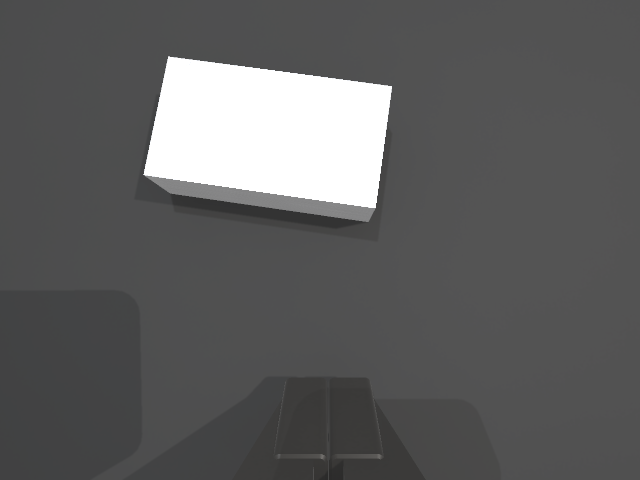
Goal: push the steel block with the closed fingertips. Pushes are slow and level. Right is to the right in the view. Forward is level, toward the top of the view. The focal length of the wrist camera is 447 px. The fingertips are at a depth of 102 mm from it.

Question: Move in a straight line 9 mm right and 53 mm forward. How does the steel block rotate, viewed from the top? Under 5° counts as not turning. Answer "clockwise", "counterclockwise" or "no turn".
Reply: counterclockwise
